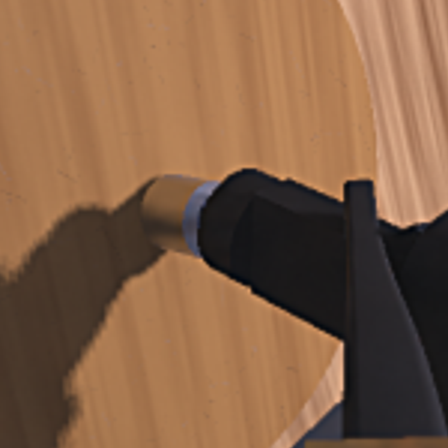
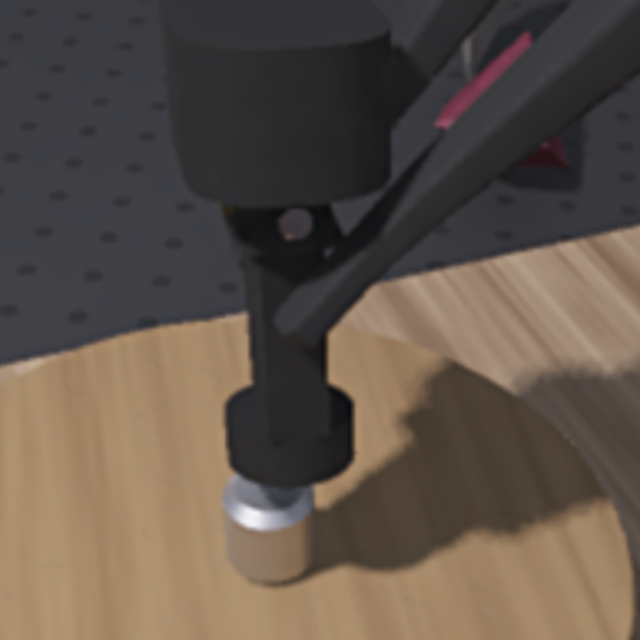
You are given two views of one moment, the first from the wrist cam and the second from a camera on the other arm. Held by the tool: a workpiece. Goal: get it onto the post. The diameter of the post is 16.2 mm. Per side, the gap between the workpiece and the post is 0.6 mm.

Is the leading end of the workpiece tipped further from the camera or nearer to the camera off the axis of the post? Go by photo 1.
nearer

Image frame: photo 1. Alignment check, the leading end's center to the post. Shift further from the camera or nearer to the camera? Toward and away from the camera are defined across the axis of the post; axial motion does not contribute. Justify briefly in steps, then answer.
Photo 1: leading end at x=236, y=220, post at x=218, y=221
Photo 2: leading end at x=291, y=456, post at x=268, y=487
Let g be the gap along the axis, d the offset away from photo 1's camera, and s the offset downward in photo 1
s ≈ -1.1 mm
In photo 1 it looks 3.3 mm out along the axis: 0.69 g + 0.72 d = 3.3
In photo 2 it looks 3.9 mm across the axis (right is positive): -0.95 d + 0.32 s = 3.9
Solving: g = 9.5 mm, d = -4.5 mm
Answer: further

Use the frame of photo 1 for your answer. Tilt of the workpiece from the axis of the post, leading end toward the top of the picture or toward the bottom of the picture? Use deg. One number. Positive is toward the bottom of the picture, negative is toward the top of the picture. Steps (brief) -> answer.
Leading end at x=236, y=220
30 mm back along its center line: x=352, y=276
If it were straight, that would be at x=352, y=243
The difference has a component of 32.8 px toward the bottom of the picture
At about 5.61 px/mm, that's 32.8 / 5.61 = 5.8 mm
Its tail end leans asin(5.8 / 30) = 11° that way, so its leading end points toward the top of the picture
Answer: -11
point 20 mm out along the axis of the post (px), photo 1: x=289, y=236
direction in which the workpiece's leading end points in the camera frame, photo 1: [-0.74, -0.39, 0.55]
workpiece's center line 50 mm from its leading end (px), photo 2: x=277, y=152
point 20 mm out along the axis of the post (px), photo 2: x=266, y=397
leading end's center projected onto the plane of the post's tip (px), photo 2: x=291, y=497
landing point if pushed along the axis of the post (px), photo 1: x=204, y=213
